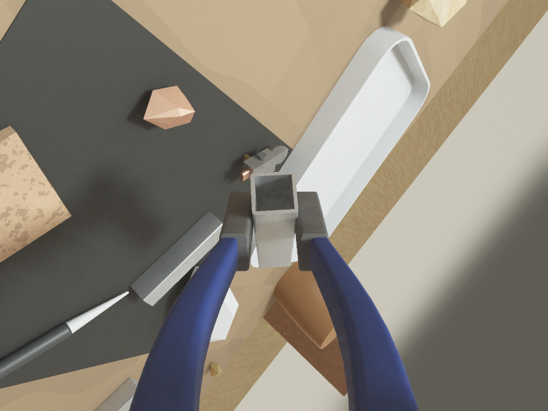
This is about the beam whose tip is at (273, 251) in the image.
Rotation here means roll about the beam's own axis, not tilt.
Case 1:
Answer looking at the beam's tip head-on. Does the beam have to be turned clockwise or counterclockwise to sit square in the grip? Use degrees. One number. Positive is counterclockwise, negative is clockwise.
+3.6

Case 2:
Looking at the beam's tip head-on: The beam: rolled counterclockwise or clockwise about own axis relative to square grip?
clockwise

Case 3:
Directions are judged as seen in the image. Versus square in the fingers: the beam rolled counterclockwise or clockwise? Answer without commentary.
counterclockwise
